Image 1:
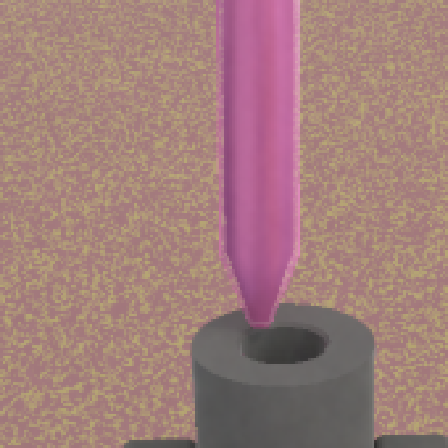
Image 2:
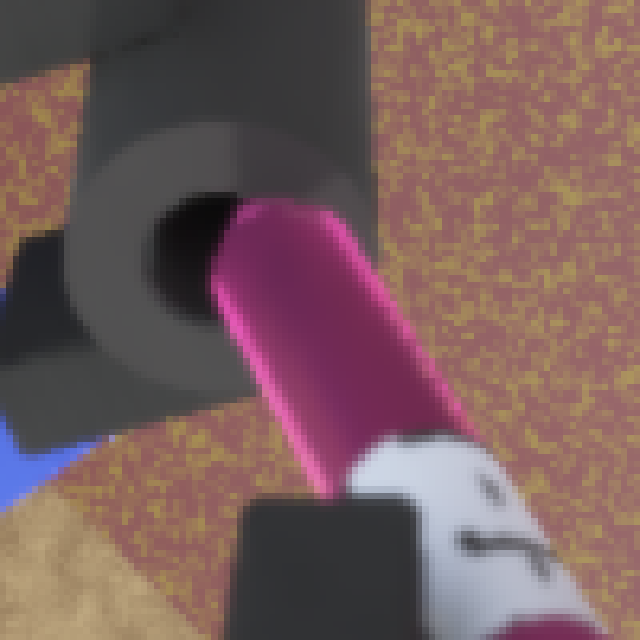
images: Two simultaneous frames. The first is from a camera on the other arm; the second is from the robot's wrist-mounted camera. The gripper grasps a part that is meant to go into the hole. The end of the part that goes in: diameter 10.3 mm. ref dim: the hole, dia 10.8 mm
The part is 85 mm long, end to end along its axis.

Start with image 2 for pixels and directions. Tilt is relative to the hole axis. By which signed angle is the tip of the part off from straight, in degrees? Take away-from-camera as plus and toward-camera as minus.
+5.0°

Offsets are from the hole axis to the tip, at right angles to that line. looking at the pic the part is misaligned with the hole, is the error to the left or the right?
to the right

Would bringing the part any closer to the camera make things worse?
Yes

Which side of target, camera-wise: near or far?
Near.

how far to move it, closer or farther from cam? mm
farther, 4.1 mm

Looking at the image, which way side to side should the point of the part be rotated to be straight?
Right

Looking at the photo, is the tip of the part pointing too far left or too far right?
It's pointing too far left.
